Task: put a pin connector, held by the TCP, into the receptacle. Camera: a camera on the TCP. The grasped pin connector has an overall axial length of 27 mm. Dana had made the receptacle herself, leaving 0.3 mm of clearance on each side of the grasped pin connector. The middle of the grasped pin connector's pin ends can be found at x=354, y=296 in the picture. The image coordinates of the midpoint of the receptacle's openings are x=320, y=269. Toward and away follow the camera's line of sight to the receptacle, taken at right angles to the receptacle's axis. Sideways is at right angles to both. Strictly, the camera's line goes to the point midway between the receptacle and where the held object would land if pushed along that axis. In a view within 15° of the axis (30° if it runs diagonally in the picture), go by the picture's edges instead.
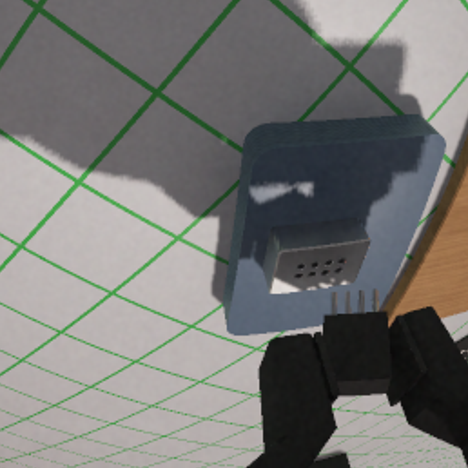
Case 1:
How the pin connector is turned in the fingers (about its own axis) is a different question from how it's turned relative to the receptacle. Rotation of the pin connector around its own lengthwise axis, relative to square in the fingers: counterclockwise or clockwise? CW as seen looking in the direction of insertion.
Counterclockwise

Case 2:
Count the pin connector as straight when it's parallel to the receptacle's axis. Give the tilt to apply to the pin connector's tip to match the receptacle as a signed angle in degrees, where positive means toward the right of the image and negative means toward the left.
-15.9°

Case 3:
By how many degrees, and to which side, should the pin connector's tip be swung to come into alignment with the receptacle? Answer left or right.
15.9 degrees, left

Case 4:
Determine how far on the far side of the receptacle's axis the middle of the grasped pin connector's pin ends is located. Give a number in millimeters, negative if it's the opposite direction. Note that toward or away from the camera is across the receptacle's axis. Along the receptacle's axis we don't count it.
12.0

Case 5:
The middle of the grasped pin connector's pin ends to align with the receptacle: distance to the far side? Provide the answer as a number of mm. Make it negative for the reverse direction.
-12.0

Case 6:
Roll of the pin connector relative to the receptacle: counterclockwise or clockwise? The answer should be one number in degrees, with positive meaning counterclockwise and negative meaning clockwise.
12.7

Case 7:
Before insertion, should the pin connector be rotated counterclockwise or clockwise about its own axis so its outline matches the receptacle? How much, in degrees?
Clockwise, 12.7°

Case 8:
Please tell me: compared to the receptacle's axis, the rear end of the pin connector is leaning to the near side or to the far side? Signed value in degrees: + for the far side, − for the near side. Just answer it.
-9.1

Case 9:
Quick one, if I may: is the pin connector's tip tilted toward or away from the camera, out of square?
Away

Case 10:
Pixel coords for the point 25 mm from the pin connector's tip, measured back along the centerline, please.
x=354, y=379

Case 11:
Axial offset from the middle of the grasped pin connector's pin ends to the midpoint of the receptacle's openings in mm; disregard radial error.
4.1 mm

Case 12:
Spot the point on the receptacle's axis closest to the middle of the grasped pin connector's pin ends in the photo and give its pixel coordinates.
x=325, y=281

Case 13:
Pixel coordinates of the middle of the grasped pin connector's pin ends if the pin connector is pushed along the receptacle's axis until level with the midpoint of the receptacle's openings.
x=349, y=284
